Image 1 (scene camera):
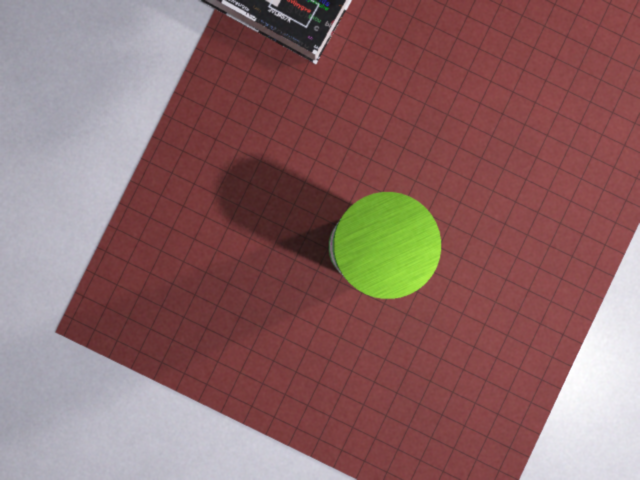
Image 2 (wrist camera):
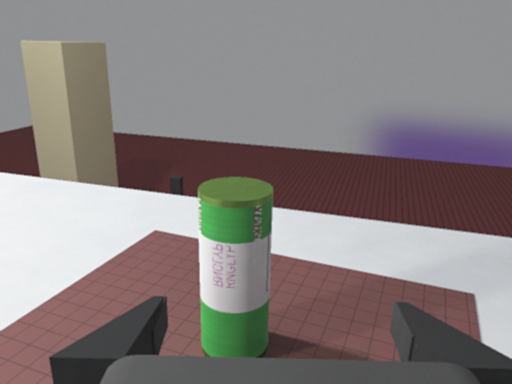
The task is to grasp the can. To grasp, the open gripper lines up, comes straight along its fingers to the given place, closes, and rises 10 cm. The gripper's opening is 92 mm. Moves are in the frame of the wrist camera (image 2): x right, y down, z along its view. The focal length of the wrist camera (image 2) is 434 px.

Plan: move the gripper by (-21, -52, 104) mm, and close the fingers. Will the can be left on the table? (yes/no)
yes
